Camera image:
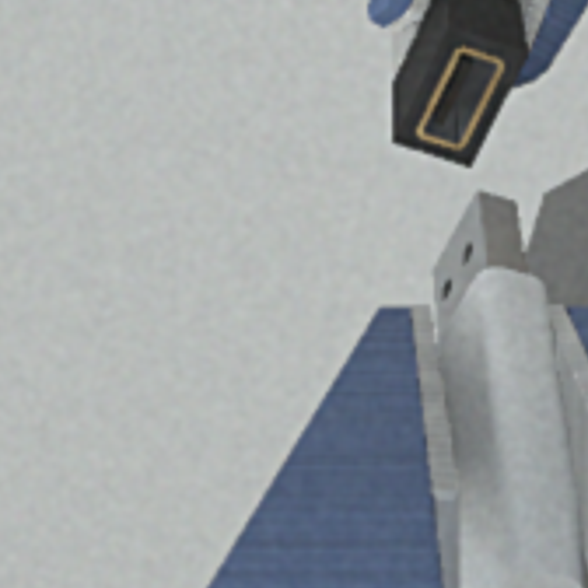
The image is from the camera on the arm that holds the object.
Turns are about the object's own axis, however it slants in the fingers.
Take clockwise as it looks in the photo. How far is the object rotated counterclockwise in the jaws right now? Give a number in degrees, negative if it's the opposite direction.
-20.9
